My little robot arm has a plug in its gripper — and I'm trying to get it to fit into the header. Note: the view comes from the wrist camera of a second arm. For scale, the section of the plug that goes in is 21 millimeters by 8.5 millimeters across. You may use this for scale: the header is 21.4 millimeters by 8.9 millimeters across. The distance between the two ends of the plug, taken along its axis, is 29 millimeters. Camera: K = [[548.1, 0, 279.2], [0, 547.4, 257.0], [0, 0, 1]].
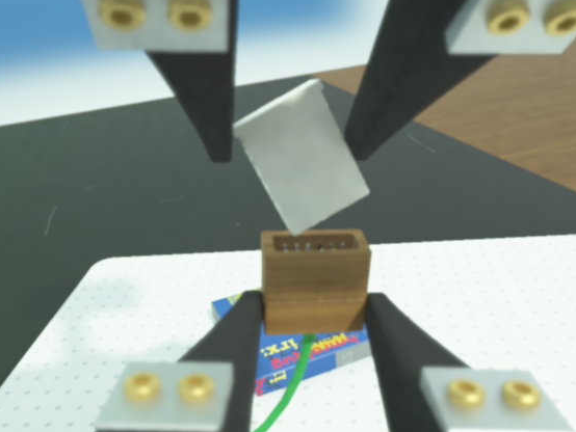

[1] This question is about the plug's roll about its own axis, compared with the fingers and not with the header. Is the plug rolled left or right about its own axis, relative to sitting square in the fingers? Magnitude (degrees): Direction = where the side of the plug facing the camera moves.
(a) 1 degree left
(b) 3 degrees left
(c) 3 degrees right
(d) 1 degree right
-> c
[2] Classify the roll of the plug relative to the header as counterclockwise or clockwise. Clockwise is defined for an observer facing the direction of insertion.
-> counterclockwise
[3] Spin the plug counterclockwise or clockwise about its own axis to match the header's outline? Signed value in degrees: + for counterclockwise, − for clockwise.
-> -7
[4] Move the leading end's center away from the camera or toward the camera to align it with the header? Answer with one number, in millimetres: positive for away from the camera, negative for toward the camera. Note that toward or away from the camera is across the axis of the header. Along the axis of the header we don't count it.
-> -0.7
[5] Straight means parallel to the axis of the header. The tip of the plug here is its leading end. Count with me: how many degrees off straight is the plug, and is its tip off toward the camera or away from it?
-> 3 degrees, toward the camera.
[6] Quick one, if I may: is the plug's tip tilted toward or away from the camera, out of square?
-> Toward
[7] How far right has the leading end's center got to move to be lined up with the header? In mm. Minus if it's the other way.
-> -2.7
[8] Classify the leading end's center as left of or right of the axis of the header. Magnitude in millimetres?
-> right, 2.7 mm
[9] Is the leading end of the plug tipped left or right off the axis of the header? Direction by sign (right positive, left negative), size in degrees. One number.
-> 30
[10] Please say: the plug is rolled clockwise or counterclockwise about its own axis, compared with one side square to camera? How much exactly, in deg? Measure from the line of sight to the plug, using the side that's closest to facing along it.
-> counterclockwise, 7 degrees
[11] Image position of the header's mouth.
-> [315, 242]
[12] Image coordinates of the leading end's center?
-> [328, 211]
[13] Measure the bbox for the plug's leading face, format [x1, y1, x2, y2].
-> [287, 187, 370, 236]
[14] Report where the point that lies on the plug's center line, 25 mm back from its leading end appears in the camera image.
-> [280, 119]
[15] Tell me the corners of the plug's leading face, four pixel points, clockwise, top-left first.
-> [287, 228], [359, 187], [370, 193], [294, 236]
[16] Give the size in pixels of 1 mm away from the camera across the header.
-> 1.8
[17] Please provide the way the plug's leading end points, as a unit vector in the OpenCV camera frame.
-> [0.47, 0.82, 0.34]
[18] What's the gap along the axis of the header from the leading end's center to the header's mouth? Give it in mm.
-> 8.3 mm
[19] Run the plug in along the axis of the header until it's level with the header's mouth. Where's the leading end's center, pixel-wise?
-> [326, 241]
